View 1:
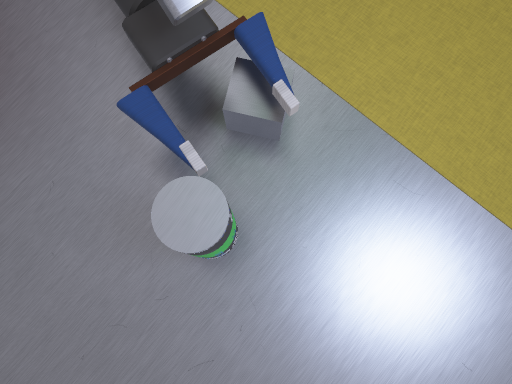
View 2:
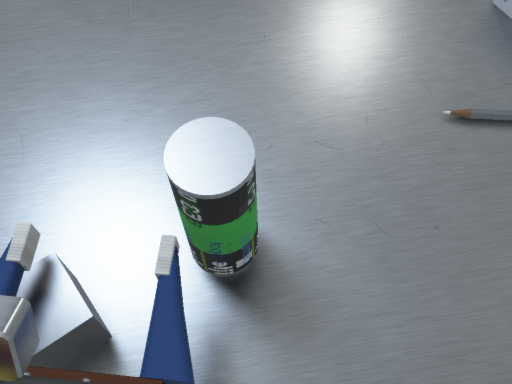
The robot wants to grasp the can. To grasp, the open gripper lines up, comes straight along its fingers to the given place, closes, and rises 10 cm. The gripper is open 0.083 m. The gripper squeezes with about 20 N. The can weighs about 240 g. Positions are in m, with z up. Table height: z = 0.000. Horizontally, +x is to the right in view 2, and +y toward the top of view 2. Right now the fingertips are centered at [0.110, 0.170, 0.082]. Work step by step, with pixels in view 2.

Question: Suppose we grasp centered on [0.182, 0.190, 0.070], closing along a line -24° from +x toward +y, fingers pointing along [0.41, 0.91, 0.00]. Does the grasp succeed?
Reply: Open fingertips: [160, 191] and [271, 236]
Their height above the table: 0.070 m
Way in: clear.
The fingers overlap it by 0.019 m from their tips.
Width at the pads: 0.049 m
Once gripped, the pads press on it about 15° from head-on.
Weight: about 240 g
Center of mass: [218, 206]
The pads can hold that.
Answer: Yes.
